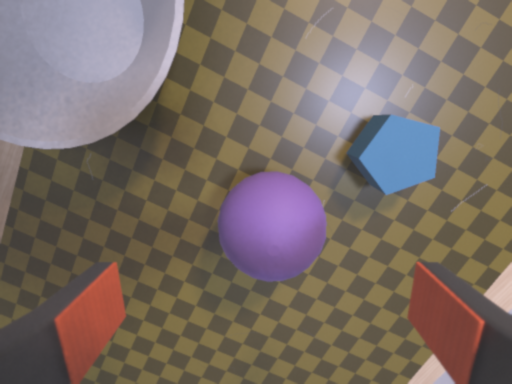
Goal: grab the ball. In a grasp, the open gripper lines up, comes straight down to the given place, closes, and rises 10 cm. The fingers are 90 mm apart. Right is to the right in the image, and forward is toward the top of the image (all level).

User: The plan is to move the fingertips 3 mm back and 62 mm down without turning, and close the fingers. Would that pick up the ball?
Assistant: Yes

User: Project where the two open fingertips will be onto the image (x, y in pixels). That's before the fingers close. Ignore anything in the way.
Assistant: (181, 223) and (348, 222)

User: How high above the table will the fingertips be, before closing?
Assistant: 37 mm

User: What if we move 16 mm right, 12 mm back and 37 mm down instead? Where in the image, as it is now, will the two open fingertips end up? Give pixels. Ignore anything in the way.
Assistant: (200, 263) and (399, 263)

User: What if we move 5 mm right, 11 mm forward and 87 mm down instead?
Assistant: (198, 187) and (345, 186)

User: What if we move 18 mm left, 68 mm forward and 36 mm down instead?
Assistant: (101, 76) and (339, 71)

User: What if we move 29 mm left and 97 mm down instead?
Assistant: (152, 199) and (287, 198)

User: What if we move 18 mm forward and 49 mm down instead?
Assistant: (169, 192) and (360, 190)

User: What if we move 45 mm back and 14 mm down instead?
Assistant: (155, 362) and (375, 365)
